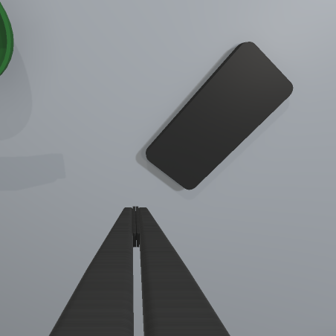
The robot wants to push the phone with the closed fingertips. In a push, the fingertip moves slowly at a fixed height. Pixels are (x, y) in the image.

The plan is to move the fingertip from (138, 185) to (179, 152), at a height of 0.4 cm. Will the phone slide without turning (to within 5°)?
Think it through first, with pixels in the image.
In the image, it goes mostly right.
The center of mass is at (214, 123).
The push's line passes through the center of mass.
Pushing right, through the center of mass, slides it with almost no turn.
Answer: Yes
